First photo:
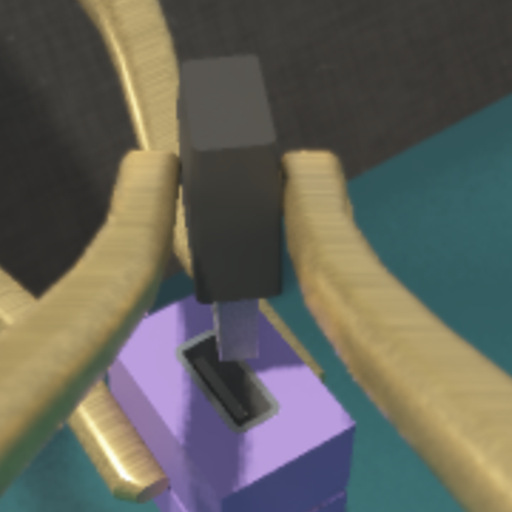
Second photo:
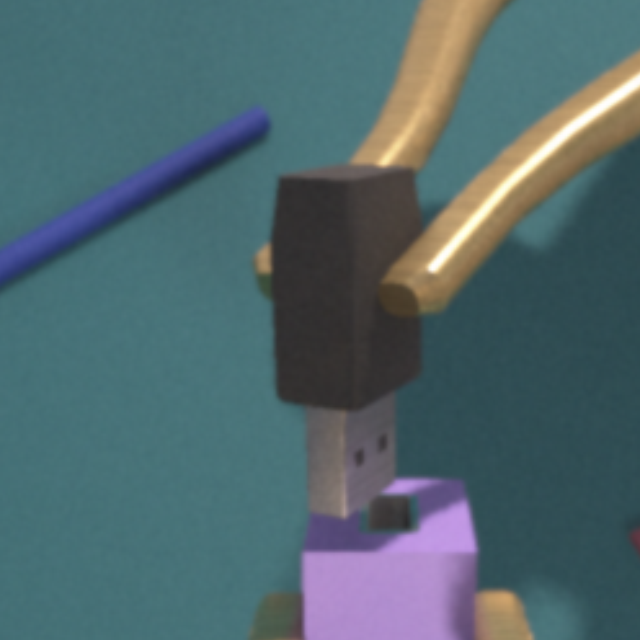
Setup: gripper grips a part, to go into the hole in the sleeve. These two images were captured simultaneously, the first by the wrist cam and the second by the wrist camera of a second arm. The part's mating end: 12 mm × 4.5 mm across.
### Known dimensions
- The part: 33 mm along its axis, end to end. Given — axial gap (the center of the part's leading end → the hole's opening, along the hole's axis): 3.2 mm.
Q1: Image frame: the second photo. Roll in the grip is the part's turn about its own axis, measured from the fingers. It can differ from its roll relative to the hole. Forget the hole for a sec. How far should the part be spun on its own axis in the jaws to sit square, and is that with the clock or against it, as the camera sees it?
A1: 7 degrees with the clock

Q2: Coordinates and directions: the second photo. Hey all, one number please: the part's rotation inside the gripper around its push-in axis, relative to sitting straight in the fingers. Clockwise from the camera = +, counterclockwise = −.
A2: -7°

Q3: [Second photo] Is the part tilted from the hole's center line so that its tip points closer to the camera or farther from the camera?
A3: Farther

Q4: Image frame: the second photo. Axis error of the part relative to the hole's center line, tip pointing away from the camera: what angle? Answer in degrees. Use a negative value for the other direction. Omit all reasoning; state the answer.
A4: 2

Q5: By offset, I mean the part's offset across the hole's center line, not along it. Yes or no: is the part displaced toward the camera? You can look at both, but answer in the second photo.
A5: Yes

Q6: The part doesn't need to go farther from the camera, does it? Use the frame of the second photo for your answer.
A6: Yes, it does.

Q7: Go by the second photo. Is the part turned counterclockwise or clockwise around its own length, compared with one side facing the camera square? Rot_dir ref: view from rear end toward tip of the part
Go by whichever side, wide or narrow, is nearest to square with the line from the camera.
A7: Clockwise

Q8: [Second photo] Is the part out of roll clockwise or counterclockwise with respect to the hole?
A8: Clockwise

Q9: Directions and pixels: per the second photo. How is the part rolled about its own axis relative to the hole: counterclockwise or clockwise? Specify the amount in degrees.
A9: 26° clockwise

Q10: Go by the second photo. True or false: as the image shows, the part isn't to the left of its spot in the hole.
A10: False

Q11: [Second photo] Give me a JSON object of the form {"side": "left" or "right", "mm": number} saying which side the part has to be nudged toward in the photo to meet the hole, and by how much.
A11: {"side": "right", "mm": 4.0}
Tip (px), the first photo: (233, 320)
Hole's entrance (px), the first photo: (226, 379)
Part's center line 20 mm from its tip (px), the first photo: (229, 197)
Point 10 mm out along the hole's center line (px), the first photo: (226, 325)
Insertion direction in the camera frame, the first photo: [0.03, 0.72, 0.70]
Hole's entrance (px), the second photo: (389, 513)
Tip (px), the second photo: (353, 498)
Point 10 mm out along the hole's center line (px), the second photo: (389, 425)
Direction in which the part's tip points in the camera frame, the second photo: [0.00, 0.91, 0.42]
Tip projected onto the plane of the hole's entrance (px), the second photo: (353, 526)
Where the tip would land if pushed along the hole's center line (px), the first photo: (233, 337)
